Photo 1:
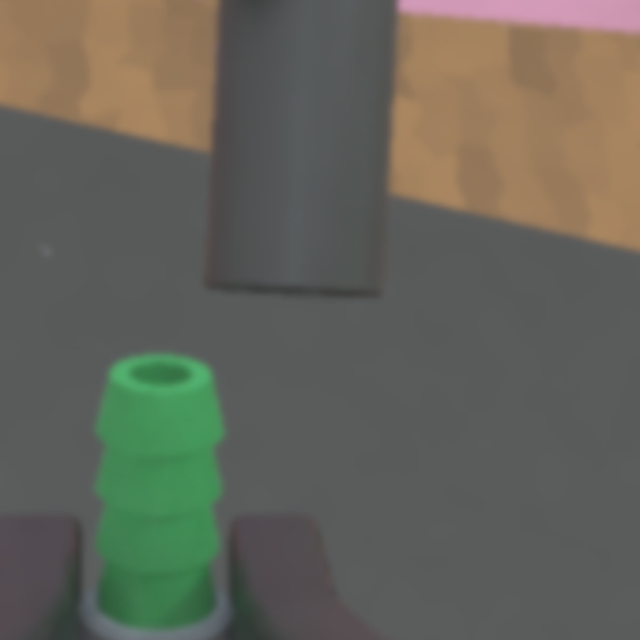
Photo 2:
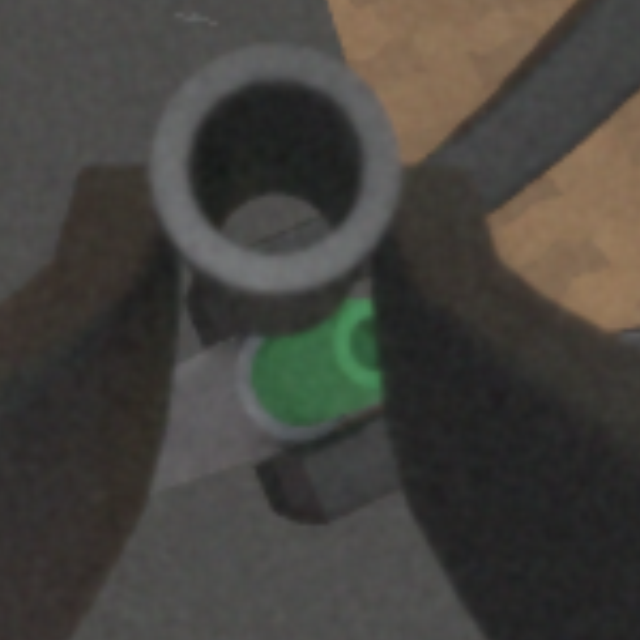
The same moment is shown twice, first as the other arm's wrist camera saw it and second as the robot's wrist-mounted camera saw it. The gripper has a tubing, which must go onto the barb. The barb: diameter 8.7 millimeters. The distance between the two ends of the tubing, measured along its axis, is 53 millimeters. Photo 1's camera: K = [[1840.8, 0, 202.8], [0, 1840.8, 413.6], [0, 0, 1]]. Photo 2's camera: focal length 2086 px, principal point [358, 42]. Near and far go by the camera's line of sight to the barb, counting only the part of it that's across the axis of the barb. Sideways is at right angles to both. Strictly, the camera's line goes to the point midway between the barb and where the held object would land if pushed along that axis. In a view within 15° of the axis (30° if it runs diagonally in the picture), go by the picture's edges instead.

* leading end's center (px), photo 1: [293, 293]
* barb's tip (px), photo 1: [160, 373]
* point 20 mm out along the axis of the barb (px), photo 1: [166, 78]
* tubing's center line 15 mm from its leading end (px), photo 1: [304, 76]
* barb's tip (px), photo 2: [374, 344]
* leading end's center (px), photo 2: [276, 254]
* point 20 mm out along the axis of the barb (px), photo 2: [481, 299]
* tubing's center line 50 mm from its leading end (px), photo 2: [276, 172]
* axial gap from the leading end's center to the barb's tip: 3.8 mm
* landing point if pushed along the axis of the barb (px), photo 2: [260, 264]
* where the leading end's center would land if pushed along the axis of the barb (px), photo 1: [291, 344]
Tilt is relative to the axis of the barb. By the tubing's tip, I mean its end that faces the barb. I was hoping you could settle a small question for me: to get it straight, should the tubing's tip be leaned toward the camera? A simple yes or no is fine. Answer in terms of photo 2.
Yes
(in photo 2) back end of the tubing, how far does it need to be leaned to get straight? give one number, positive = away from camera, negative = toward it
+20°
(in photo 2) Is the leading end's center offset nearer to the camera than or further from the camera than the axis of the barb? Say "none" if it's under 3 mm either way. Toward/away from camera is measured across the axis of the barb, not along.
nearer
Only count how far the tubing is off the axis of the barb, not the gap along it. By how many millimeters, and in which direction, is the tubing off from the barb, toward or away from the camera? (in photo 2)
5.7 mm toward the camera
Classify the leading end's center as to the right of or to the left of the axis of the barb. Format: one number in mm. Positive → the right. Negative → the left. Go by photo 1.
8.9
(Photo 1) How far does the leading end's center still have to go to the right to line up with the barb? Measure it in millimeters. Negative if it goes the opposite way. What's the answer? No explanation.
-8.9
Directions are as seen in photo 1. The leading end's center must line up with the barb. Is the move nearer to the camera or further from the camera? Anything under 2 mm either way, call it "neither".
nearer
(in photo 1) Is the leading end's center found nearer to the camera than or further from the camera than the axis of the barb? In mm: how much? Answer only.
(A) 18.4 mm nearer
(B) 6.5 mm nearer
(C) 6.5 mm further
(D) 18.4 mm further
C
